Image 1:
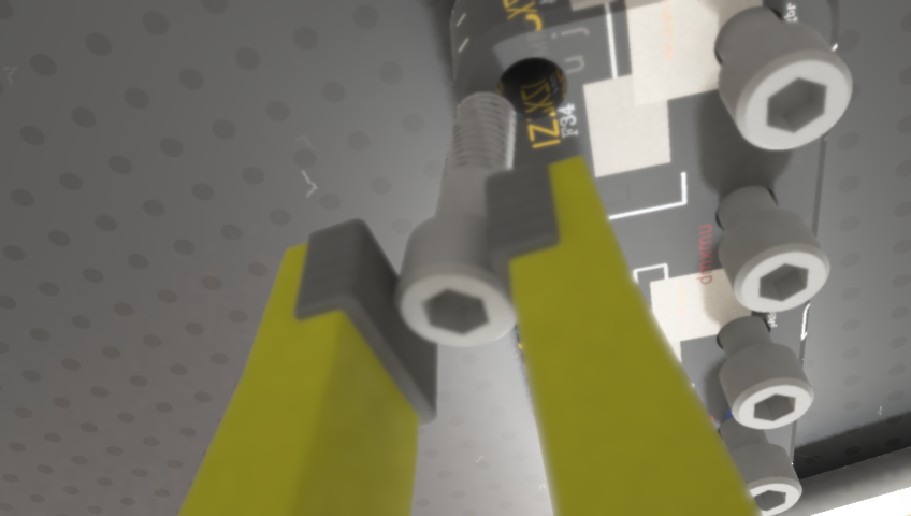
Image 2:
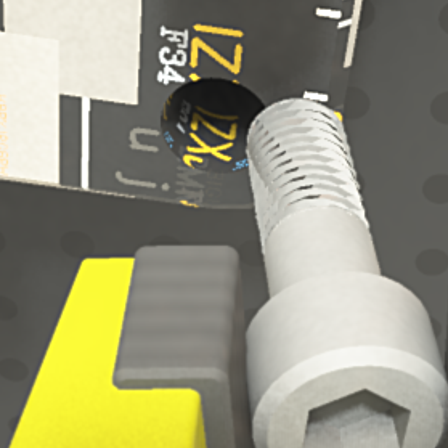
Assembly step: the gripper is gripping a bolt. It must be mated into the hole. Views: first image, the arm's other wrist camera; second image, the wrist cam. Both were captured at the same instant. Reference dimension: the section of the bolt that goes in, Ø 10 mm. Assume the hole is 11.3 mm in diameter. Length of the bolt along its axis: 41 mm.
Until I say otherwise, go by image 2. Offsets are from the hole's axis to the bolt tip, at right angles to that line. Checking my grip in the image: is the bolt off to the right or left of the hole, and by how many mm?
Right, 8 mm

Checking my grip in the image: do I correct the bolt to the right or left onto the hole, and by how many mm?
Left, 8 mm

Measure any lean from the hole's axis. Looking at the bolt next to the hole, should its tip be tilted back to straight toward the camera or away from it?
Its tip should be tilted back toward the camera.

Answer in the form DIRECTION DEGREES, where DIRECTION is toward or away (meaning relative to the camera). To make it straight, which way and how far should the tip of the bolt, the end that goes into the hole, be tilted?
toward 2

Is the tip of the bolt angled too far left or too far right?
Too far left

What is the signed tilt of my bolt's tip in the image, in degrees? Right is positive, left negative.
-10°

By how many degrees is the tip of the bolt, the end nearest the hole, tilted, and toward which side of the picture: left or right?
10° to the left

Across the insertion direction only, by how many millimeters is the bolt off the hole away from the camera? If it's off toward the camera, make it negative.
-2 mm

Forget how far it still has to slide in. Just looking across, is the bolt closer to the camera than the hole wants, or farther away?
closer
